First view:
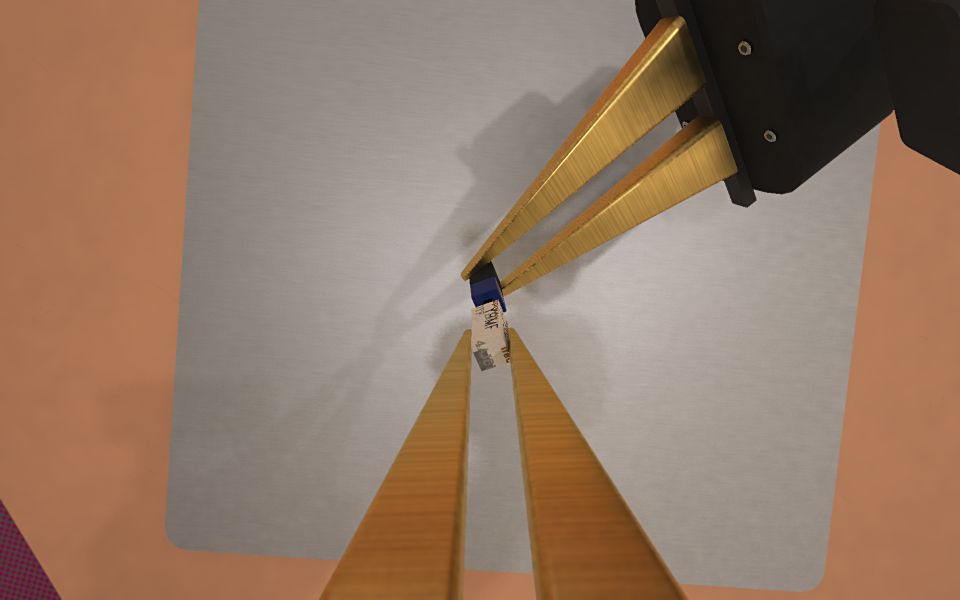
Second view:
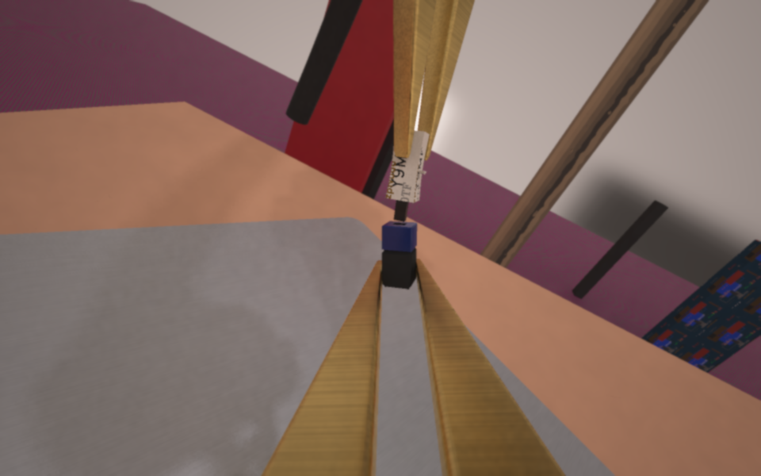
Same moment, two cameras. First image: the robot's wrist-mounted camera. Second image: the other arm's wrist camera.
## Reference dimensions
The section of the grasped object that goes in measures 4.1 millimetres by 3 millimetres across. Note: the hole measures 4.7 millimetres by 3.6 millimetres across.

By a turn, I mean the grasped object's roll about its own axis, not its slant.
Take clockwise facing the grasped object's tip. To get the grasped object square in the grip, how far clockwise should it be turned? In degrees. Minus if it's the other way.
-18.5
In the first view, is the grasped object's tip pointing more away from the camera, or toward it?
Away
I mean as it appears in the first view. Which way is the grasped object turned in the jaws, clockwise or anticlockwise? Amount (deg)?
Anticlockwise, 18.5°
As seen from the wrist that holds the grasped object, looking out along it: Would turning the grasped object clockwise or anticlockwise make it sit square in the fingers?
Clockwise
